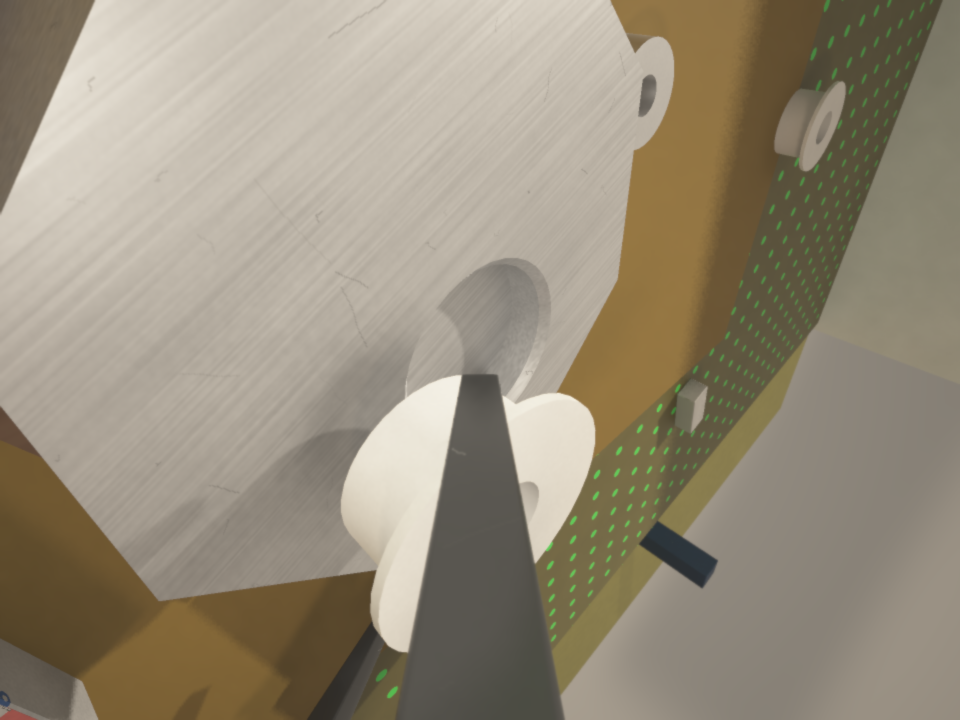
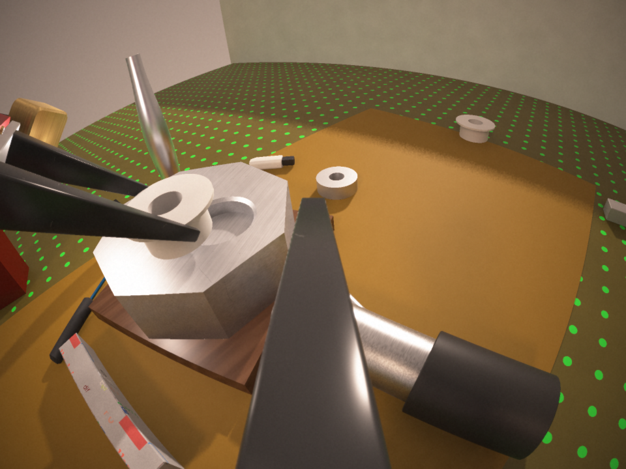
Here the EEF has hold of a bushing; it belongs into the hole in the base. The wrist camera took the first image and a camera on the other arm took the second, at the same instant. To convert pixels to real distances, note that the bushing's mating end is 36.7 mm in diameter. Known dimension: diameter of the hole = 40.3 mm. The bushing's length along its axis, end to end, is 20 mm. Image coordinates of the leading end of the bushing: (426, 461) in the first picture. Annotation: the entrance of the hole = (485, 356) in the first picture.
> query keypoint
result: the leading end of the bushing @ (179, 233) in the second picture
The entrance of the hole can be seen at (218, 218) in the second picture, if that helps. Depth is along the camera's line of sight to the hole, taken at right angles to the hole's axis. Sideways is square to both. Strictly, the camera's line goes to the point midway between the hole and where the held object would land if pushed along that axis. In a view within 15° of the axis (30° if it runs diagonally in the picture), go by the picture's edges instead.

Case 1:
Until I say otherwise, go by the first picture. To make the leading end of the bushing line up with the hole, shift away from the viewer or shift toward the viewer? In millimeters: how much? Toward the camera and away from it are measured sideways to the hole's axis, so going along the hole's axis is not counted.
10.5 mm away
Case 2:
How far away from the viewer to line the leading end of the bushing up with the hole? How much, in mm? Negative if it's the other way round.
10.5
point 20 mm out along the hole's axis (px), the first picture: (558, 399)
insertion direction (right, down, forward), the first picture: [-0.71, -0.42, 0.56]
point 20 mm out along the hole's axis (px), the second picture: (208, 189)
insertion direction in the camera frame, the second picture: [0.10, 0.75, 0.65]
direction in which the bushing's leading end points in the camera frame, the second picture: [0.11, 0.72, 0.68]
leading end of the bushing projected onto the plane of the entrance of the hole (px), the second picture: (185, 246)
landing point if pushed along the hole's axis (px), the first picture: (395, 436)
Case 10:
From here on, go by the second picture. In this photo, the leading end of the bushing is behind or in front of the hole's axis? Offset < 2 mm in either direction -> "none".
in front
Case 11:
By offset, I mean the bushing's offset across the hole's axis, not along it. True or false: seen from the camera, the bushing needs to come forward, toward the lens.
False
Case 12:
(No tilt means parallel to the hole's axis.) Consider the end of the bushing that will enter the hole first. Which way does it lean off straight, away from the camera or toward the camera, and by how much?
Away from the camera, 2°
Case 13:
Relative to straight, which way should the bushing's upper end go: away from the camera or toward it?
Its upper end should go away from the camera.
